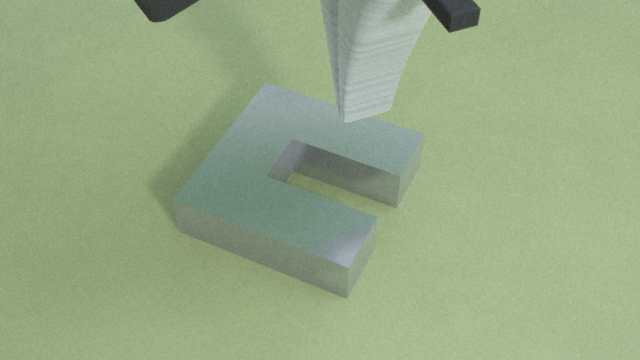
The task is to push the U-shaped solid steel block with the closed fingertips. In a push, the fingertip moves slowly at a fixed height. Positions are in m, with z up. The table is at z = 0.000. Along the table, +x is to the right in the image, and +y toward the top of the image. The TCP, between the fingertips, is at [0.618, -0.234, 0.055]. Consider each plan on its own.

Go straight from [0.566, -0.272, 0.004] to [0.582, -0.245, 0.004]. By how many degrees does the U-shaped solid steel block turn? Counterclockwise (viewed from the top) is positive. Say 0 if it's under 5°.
0

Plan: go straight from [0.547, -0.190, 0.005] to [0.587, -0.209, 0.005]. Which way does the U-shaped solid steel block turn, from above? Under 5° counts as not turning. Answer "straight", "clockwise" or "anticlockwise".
clockwise

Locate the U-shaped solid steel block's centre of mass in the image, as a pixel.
[296, 179]

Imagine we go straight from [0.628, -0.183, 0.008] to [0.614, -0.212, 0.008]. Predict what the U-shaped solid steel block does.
It slides, and turns clockwise by about 10° (seen from above).

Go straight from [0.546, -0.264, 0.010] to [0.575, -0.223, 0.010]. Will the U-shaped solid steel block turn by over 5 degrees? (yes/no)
yes

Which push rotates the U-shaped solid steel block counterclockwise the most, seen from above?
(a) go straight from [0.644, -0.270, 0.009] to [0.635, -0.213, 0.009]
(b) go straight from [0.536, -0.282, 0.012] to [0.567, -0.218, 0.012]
(a)
